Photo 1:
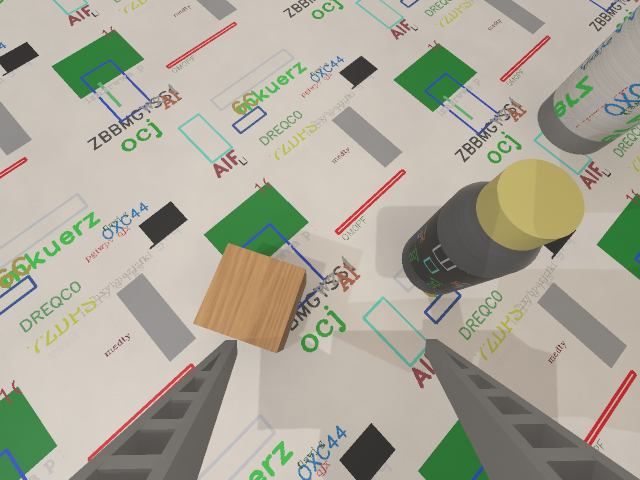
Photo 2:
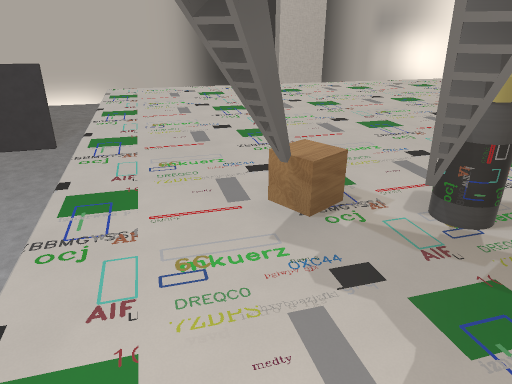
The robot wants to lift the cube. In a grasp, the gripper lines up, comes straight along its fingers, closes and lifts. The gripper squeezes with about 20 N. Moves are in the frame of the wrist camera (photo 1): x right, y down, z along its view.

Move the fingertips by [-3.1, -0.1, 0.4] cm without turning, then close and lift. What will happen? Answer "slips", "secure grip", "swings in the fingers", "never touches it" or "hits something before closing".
slips

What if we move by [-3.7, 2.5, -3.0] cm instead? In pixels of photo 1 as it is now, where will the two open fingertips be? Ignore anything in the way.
[100, 453] and [344, 449]

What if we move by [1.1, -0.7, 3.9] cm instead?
[275, 311] and [421, 310]

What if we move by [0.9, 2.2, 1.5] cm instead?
[264, 383] and [433, 382]

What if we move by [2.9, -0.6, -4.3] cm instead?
[297, 376] and [569, 374]
